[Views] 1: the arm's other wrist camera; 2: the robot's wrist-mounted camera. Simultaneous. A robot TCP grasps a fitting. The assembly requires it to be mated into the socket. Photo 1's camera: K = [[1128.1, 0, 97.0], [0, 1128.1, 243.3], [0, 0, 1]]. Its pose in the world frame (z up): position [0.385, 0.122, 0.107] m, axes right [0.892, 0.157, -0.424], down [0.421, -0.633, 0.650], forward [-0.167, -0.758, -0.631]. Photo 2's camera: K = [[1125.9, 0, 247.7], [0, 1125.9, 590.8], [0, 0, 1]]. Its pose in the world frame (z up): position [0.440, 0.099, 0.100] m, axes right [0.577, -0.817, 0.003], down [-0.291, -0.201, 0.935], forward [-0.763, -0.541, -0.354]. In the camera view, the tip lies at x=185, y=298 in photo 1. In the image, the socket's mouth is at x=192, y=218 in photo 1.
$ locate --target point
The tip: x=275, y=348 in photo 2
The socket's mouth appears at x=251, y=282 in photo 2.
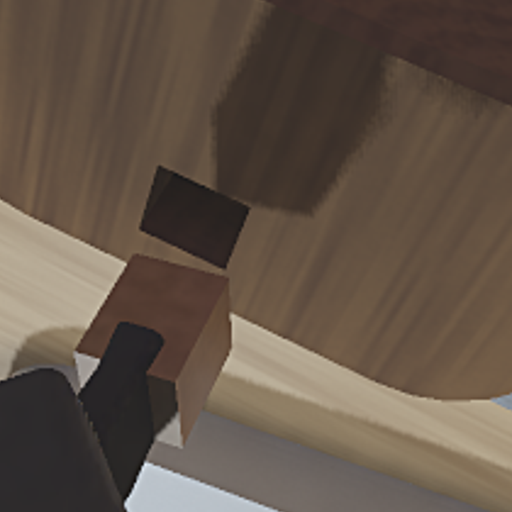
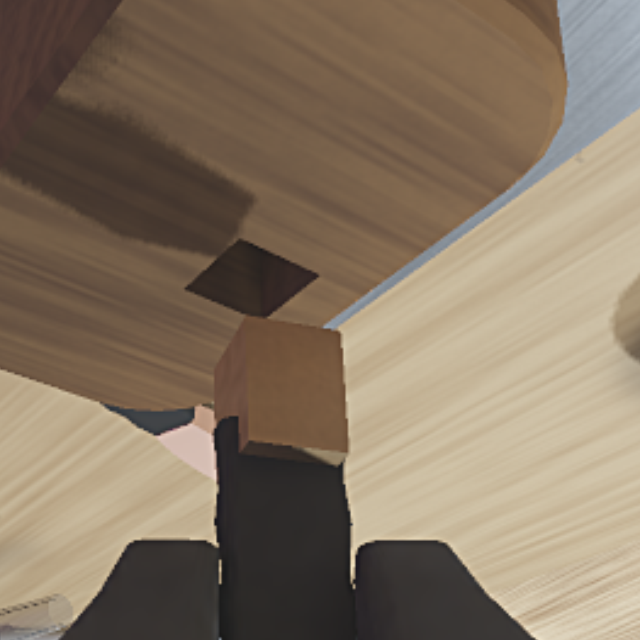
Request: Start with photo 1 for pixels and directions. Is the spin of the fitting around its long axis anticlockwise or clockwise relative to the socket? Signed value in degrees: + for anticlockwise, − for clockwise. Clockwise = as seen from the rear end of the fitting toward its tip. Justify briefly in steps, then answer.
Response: Across its tip, its midline runs from x=139, y=285 to x=232, y=311
Matched to the socket, that would run from x=140, y=276 to x=230, y=320
So it's rolled about 17° anticlockwise
So: +17
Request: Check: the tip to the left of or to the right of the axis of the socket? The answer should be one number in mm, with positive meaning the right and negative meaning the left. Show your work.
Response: Tip at x=185, y=298, socket at x=192, y=218
Gap along the axis ≈ 7.7 mm
Pushed straight in, it lands at x=219, y=235
Its miss has a component of 32.0 px to the right
Scale that way ≈ 12.04 px/mm
Offset = 32.0 / 12.04 = 2.7 mm
So: +2.7
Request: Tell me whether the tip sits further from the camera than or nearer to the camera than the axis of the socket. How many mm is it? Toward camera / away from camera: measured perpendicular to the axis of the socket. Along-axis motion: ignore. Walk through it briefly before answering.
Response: Photo 1: tip at x=185, y=298, socket at x=192, y=218
Photo 2: tip at x=275, y=348, socket at x=251, y=282
Let g be the gap along the axis, d the offset away from photo 1's camera, and s the offset to the right in photo 1
s ≈ 2.7 mm
In photo 1 it looks 5.7 mm out along the axis: 0.73 g + 0.68 d - 0.01 s = 5.7
In photo 2 it looks 1.9 mm across the axis (right is positive): 0.74 d + 0.67 s = 1.9
Solving: g = 7.7 mm, d = 0.1 mm
So: further, 0.1 mm
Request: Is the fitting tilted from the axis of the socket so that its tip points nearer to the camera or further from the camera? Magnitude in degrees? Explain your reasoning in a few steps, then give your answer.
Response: Tip at x=185, y=298
10 mm back along its center line: x=132, y=393
If it were straight, that would be at x=134, y=390
The difference has a component of 2.7 px further from the camera
At about 7.57 px/mm, that's 2.7 / 7.57 = 0.4 mm
Its rear end leans asin(0.4 / 10) = 2° that way, so its tip points nearer to the camera
So: nearer, 2°
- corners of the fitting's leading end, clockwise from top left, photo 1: x=134, y=251, x=230, y=276, x=234, y=344, x=143, y=318
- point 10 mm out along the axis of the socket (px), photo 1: x=144, y=300
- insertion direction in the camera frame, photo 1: [0.42, -0.65, 0.63]
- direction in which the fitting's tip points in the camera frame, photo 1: [0.43, -0.67, 0.60]
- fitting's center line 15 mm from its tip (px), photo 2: x=283, y=521
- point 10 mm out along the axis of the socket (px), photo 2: x=252, y=386
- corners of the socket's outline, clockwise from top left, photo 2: x=183, y=289, x=239, y=237, x=320, y=275, x=261, y=321
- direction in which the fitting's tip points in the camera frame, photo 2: [-0.03, -0.94, 0.33]
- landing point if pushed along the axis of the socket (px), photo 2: x=274, y=268
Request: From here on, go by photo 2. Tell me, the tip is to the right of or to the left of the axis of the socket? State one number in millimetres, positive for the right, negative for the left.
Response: +1.9
